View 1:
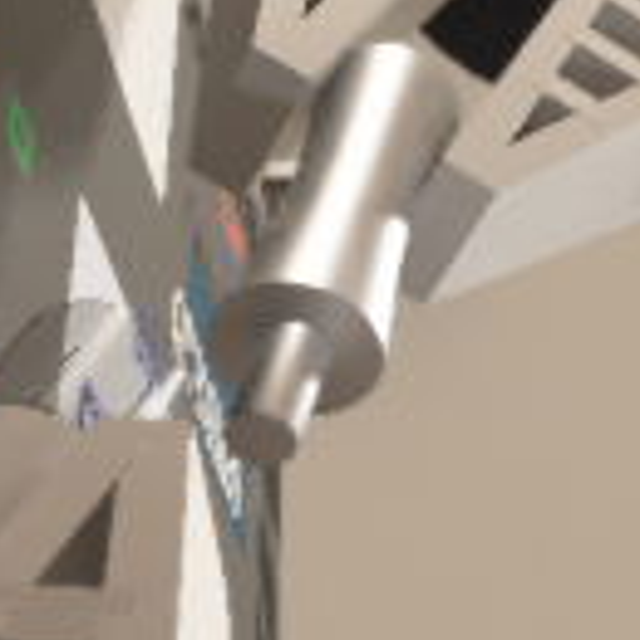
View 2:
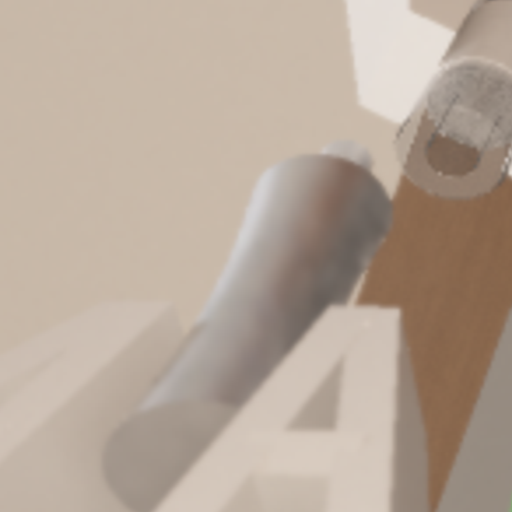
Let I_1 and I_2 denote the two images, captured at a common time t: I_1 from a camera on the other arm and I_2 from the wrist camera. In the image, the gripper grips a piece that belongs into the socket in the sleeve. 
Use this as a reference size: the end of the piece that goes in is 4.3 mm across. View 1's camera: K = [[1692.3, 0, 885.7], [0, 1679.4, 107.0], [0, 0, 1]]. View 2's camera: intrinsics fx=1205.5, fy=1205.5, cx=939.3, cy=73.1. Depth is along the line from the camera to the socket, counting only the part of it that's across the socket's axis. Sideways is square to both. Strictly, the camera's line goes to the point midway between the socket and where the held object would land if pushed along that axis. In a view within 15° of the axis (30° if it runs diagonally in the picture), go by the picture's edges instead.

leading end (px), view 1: (260, 441)
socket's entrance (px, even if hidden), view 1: (110, 370)
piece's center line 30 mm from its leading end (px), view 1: (369, 156)
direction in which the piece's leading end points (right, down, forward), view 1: [0.05, 0.52, -0.85]
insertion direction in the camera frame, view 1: [-0.03, 0.46, -0.89]
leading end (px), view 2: (346, 160)
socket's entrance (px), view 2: (452, 155)
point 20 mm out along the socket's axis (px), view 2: (378, 294)
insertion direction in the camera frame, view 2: [-0.09, -0.46, 0.89]
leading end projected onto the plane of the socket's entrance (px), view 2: (348, 157)
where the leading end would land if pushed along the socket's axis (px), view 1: (257, 445)
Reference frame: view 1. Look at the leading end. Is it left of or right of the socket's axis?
right
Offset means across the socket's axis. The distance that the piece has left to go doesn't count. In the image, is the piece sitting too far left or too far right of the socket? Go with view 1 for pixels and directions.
Right
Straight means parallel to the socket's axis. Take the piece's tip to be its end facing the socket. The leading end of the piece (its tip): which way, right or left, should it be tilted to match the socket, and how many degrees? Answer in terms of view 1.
Left, 6°
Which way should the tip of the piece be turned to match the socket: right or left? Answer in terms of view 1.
Left
